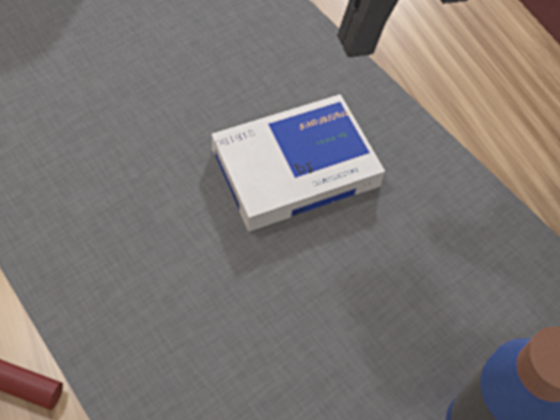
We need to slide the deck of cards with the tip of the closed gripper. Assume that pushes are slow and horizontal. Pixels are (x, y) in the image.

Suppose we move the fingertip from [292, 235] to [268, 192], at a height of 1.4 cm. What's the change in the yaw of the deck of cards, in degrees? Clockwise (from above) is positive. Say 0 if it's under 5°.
17
